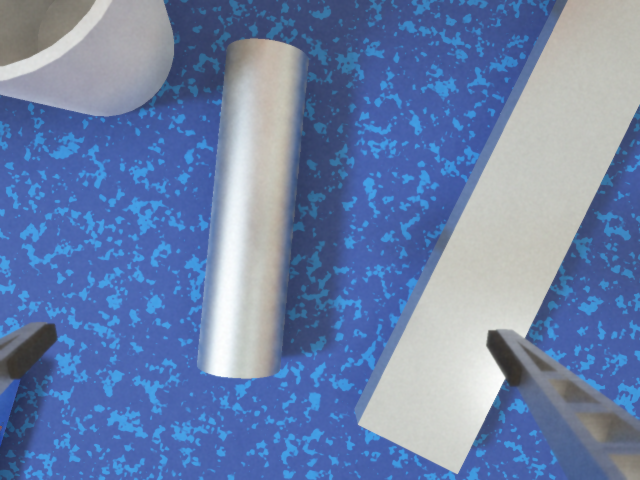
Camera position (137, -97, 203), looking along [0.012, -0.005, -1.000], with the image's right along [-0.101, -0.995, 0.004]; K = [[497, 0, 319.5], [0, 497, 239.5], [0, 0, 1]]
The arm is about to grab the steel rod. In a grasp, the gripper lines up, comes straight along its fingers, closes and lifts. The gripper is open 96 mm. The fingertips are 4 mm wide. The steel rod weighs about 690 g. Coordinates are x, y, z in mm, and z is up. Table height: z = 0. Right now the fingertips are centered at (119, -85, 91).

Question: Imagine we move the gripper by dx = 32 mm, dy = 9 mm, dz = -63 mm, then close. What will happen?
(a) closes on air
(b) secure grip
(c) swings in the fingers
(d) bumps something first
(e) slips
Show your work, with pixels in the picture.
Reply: Open fingertips: (116, 212) and (390, 216)
Their height above the table: 29 mm
Way in: clear.
The fingers overlap it by 3 mm from their tips.
They meet a corner or a slope.
That's too steep for friction to hold.
Answer: e

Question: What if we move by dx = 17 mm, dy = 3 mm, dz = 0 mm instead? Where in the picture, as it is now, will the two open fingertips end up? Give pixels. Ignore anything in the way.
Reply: (38, 255) and (466, 261)

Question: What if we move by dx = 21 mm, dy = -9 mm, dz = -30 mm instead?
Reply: (136, 236) and (473, 241)

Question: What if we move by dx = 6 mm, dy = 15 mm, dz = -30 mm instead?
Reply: (58, 295) and (395, 300)
